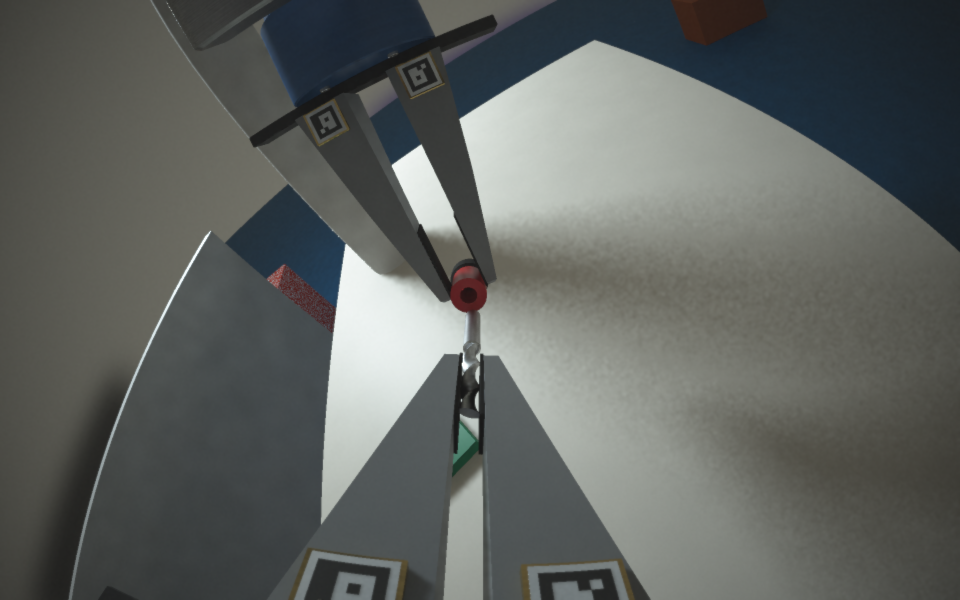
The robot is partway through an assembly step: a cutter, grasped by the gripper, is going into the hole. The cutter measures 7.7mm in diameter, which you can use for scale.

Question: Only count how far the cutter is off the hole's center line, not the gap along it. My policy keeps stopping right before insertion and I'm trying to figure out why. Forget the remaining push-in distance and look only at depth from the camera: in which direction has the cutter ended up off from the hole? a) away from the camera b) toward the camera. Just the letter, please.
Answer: a
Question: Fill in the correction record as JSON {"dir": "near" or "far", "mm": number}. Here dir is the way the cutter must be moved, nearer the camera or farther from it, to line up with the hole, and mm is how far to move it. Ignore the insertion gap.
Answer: {"dir": "near", "mm": 11}
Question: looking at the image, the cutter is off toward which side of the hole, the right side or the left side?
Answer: the right side
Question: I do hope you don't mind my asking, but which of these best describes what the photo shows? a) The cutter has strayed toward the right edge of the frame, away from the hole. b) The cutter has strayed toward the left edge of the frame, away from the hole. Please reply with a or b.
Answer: a
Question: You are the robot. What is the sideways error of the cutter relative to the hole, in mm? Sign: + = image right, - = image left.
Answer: +3 mm
